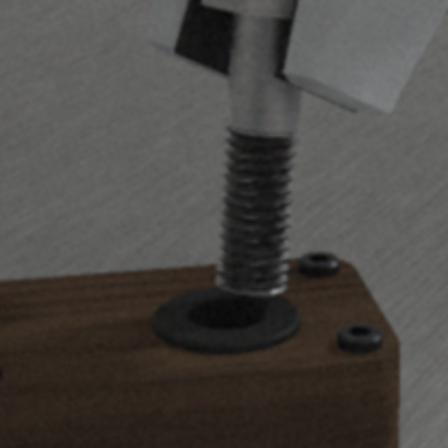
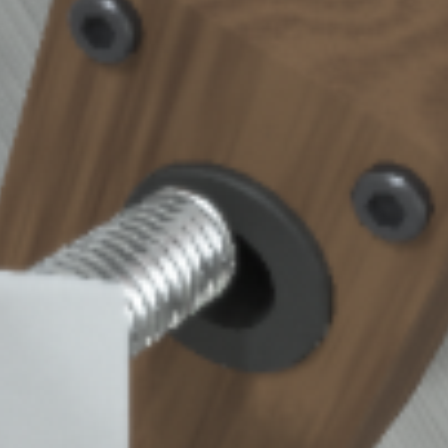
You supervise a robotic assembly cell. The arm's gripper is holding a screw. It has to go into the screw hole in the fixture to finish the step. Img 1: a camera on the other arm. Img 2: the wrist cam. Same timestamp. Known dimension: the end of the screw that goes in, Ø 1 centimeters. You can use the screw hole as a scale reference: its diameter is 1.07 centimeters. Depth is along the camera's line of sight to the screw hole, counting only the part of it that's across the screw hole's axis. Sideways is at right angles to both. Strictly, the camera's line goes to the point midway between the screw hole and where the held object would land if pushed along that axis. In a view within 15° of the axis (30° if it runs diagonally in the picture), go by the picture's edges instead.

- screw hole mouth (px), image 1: (226, 314)
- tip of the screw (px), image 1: (250, 287)
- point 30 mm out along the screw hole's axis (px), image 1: (218, 98)
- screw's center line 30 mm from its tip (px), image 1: (267, 67)
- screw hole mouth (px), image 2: (217, 275)
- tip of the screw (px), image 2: (187, 242)
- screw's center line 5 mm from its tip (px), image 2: (152, 265)
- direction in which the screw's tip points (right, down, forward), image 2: [0.59, -0.34, 0.73]
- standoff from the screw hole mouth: 2.5 mm
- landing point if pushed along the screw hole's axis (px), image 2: (203, 226)
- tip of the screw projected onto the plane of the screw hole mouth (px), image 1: (251, 304)
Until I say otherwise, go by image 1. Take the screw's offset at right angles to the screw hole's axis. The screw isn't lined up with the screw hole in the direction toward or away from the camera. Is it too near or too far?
Too far
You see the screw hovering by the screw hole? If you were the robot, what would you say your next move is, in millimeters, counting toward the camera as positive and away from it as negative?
+3.3 mm
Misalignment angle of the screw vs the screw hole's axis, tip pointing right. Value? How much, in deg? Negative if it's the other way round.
-6
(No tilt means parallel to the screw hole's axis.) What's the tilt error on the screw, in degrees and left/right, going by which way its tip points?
6° left
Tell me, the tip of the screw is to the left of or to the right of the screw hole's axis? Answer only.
right
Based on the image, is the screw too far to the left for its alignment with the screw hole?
No
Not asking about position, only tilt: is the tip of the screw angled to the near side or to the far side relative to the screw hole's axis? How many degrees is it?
near side, 7 deg
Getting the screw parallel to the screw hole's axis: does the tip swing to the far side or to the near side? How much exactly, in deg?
far side, 7 deg
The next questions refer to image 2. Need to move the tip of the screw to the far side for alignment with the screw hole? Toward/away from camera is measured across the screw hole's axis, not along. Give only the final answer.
yes
